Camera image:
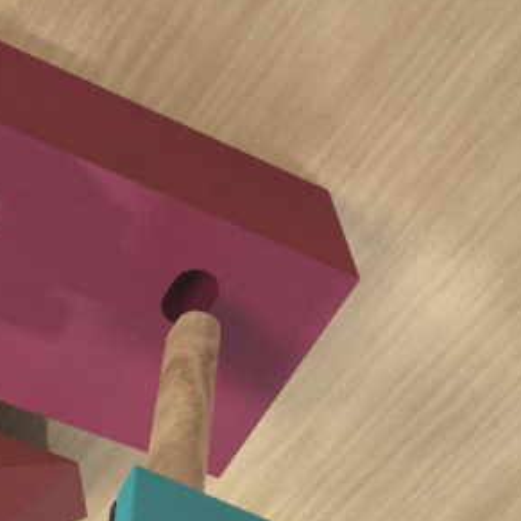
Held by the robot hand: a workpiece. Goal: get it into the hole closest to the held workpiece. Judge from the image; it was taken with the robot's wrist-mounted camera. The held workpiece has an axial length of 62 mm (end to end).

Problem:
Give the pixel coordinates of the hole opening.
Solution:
x=190, y=297

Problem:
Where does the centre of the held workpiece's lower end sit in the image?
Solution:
x=193, y=332

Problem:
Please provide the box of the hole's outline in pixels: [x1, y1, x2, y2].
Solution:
[161, 269, 219, 325]

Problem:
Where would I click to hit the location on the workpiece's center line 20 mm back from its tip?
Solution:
x=182, y=419

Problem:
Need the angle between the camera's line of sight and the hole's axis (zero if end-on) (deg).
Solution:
34.9

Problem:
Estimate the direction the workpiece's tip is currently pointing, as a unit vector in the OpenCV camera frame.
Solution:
[0.09, -0.56, 0.82]

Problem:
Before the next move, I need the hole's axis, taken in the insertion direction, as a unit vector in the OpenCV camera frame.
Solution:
[-0.06, -0.48, 0.87]

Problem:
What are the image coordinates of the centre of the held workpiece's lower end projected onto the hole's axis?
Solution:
x=192, y=323

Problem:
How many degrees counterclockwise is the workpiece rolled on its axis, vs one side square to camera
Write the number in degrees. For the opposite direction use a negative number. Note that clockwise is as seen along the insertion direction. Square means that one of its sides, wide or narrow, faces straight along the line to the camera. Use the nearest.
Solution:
-21.8

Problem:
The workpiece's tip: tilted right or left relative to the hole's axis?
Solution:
right

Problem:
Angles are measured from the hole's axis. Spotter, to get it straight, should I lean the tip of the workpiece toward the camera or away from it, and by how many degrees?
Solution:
Away from the camera, 4.7°

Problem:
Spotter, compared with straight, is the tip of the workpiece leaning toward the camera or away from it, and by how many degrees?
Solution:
Toward the camera, 4.7°

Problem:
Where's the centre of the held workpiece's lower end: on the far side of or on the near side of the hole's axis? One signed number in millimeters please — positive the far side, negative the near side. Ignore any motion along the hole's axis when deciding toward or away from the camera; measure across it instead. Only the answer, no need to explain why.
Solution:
2

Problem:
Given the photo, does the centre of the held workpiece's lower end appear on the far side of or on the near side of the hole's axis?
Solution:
far side
